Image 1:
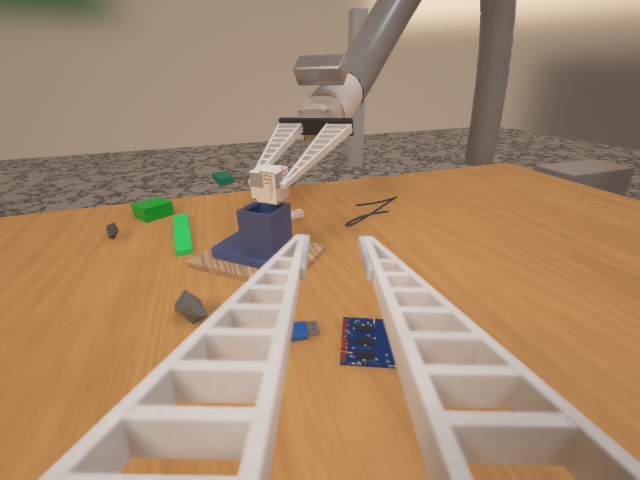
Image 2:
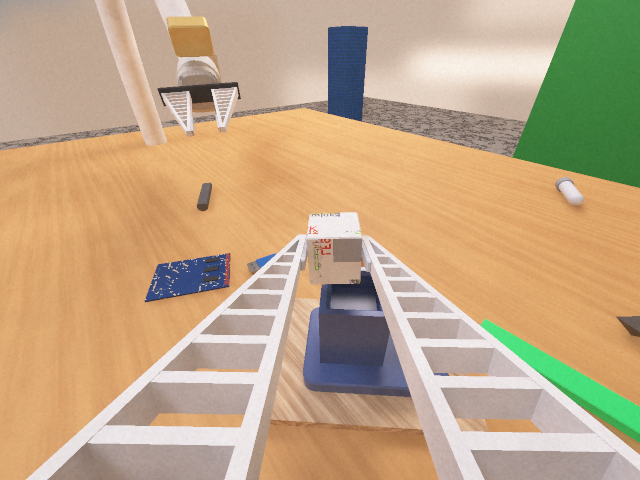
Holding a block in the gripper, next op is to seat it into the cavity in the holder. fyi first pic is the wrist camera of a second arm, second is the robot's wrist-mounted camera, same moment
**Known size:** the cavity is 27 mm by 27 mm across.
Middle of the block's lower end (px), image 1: [271, 198]
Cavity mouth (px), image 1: [263, 206]
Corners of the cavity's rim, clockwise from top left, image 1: [244, 209], [260, 200], [282, 204], [268, 213]
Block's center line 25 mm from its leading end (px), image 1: [269, 172]
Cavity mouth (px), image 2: [354, 288]
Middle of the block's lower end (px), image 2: [334, 269]
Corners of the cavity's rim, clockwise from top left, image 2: [331, 271], [376, 273], [381, 308], [329, 306]
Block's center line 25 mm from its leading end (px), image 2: [333, 230]
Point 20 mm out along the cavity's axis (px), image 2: [356, 261]
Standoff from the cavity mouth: 11.3 mm
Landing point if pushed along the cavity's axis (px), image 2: [334, 283]
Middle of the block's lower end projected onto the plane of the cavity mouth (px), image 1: [272, 209]

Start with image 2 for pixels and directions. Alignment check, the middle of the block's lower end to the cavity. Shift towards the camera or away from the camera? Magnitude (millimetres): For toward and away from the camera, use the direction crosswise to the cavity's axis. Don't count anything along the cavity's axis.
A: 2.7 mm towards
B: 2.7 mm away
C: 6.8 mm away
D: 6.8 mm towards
A

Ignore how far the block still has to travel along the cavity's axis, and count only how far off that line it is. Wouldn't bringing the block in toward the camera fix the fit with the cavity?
Yes

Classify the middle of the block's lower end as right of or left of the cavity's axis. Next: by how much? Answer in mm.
Left, 11.7 mm

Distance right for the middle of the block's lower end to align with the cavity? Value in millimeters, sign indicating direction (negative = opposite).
+11.7

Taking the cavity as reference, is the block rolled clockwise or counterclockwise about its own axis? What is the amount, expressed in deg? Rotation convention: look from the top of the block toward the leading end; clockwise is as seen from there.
Counterclockwise, 3°

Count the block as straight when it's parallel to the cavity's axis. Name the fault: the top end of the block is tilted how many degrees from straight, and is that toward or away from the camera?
3 degrees away from the camera

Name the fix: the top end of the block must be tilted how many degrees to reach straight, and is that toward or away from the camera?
3 degrees toward the camera

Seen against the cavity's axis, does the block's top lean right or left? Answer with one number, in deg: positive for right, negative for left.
-2
